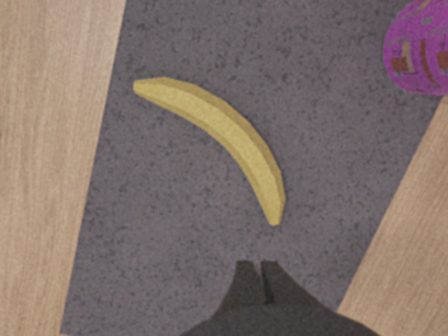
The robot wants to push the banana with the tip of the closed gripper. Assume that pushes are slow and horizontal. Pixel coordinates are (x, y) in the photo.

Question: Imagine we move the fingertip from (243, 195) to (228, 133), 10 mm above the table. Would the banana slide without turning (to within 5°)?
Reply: No.
